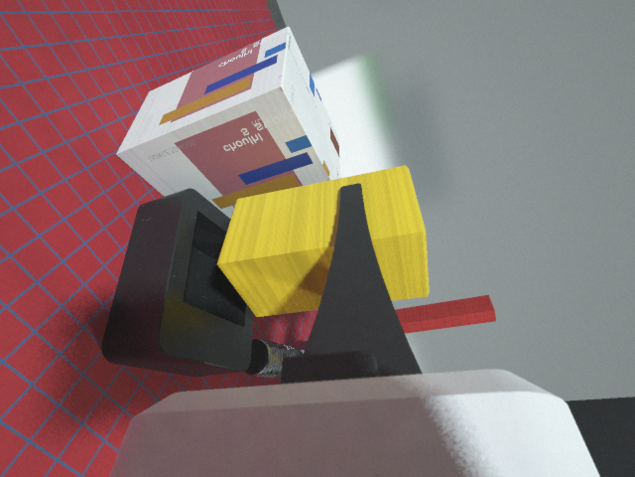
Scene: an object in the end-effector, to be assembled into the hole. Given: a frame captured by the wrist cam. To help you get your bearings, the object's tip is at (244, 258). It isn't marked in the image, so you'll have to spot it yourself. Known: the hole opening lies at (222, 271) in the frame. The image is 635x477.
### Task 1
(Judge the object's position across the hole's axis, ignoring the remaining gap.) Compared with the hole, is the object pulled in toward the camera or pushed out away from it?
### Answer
Pushed out

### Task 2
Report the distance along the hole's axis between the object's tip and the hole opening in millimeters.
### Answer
12 mm

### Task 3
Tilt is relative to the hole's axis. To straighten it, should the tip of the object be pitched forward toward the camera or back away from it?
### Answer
The tip should be pitched back away from the camera.

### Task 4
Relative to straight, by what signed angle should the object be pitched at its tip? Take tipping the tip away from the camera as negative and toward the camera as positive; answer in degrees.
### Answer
-6°

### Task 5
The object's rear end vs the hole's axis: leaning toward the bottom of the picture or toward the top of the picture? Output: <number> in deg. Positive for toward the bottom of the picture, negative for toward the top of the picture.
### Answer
+4

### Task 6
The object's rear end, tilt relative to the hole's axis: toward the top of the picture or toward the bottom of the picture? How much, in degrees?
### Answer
4° down

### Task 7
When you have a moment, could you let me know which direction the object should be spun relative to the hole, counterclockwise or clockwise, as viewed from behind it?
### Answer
Counterclockwise

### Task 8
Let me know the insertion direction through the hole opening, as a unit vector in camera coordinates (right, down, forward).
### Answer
[-0.92, 0.22, 0.31]

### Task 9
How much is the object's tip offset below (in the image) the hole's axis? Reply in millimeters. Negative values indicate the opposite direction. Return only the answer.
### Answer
-4

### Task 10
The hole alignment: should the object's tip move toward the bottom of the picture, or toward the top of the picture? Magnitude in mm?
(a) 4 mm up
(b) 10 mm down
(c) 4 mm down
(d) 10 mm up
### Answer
c

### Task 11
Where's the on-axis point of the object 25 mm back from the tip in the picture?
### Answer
(295, 250)

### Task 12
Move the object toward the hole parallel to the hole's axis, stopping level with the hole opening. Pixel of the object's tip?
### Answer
(223, 263)

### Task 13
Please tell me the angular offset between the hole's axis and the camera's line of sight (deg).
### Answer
55

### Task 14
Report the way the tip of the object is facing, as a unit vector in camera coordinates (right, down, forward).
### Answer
[-0.97, 0.16, 0.21]

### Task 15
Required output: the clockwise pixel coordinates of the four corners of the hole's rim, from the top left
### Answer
(197, 210), (249, 249), (244, 327), (182, 301)
